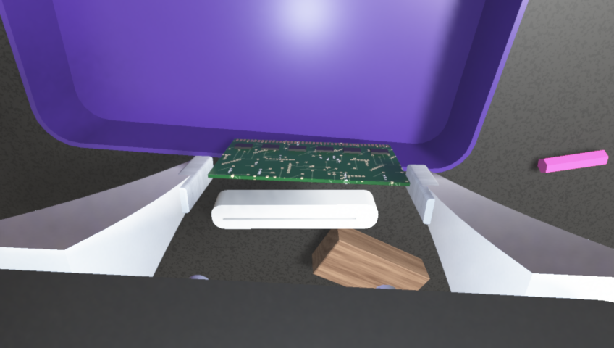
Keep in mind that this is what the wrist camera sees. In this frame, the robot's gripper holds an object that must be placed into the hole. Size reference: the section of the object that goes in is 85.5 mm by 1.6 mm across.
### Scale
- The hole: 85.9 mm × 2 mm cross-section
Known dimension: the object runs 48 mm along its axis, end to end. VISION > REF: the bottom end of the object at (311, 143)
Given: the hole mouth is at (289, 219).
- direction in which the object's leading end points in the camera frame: [0.04, -0.41, 0.91]
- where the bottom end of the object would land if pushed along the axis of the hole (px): (311, 140)
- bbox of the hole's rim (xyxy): [224, 217, 353, 220]
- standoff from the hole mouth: 3.8 mm
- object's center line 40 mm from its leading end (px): (308, 172)
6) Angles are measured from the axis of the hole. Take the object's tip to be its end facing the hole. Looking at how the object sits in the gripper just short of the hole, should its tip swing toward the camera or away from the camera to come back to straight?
Its tip should swing 6° toward the camera.
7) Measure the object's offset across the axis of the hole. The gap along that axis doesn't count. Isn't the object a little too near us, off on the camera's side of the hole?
Yes
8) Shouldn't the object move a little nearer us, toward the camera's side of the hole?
No
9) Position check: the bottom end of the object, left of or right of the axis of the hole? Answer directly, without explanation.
right
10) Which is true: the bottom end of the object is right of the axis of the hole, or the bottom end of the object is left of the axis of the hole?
right
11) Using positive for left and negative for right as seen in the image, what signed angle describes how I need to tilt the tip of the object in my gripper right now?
3°
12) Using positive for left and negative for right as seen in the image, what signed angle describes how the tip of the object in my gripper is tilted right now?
-3°
